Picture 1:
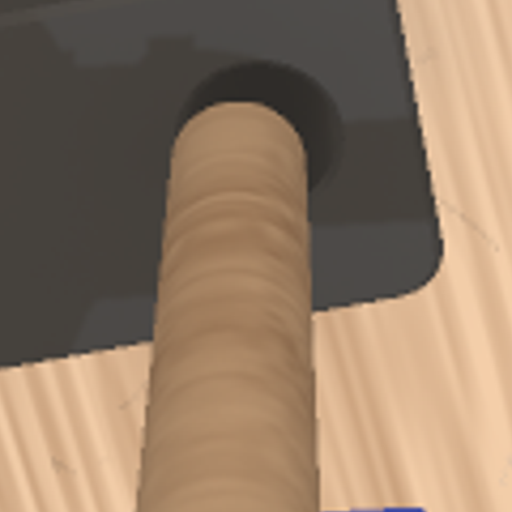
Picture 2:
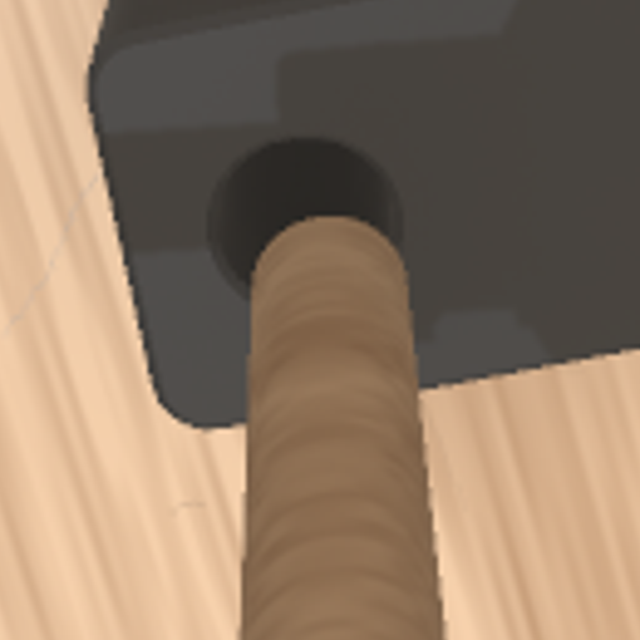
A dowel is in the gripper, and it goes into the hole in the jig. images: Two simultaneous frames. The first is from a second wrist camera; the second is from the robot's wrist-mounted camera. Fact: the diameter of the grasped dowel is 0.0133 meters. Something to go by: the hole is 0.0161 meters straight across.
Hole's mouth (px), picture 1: (259, 140)

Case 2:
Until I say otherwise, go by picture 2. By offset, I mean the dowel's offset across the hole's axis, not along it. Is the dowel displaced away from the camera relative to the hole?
Yes
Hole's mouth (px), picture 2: (305, 226)

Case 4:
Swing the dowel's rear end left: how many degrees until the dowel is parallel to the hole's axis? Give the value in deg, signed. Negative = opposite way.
+0.8
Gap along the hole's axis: 9.7 mm
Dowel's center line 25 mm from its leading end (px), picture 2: (335, 429)
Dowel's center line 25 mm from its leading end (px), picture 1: (234, 286)
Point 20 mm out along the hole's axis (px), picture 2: (303, 323)
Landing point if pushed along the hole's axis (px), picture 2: (329, 243)
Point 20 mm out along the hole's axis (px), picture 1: (261, 228)
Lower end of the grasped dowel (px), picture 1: (238, 164)
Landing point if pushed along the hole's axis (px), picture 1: (238, 125)
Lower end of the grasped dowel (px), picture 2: (329, 289)
